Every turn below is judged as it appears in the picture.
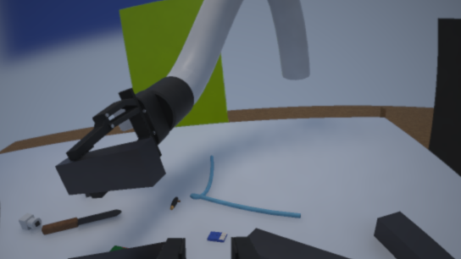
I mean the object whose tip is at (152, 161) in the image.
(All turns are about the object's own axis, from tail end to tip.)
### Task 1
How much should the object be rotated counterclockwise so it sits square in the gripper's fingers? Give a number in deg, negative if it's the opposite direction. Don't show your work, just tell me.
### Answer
6
